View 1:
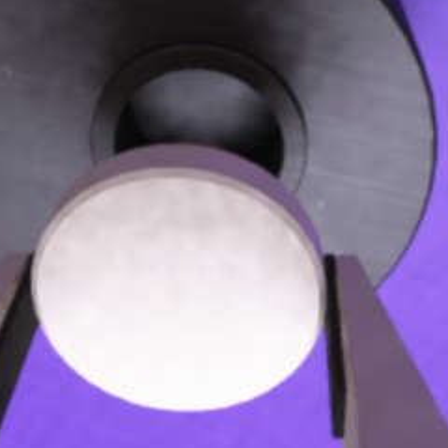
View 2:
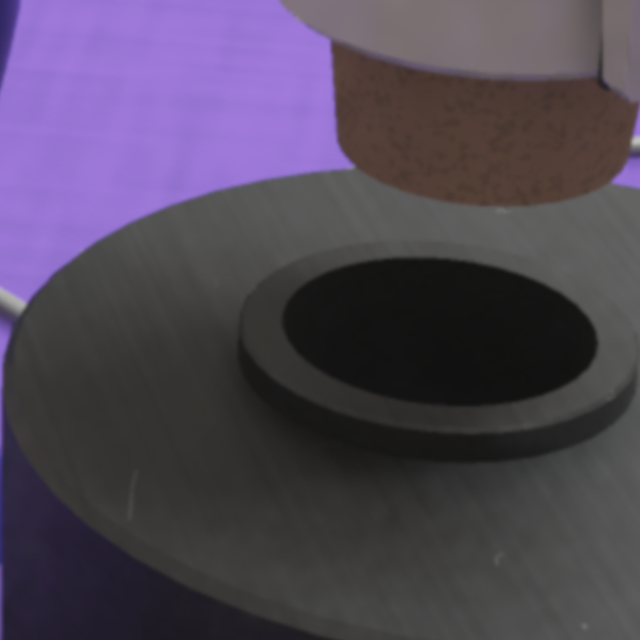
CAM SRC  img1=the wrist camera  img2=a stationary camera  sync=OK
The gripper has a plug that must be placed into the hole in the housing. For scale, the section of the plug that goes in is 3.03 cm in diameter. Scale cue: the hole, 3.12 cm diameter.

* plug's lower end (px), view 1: (192, 219)
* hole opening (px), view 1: (199, 151)
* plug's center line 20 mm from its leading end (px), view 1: (181, 286)
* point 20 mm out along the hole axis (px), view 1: (191, 206)
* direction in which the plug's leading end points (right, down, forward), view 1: [-0.01, -0.55, 0.84]
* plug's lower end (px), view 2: (482, 140)
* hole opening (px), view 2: (440, 328)
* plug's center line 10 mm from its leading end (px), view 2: (490, 42)
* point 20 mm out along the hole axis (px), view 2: (458, 140)
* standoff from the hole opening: 1.95 cm
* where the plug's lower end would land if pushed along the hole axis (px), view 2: (464, 322)
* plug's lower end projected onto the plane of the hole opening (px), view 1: (200, 164)
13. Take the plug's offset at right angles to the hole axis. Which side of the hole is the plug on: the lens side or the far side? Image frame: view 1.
the far side
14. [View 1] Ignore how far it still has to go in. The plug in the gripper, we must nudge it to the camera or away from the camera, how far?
To the camera, 2.7 mm.
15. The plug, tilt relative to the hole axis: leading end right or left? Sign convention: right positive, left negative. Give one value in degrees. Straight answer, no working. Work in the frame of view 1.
1
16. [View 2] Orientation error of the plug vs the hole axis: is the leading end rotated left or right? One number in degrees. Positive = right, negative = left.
1
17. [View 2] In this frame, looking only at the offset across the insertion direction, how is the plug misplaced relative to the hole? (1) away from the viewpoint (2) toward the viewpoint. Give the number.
1
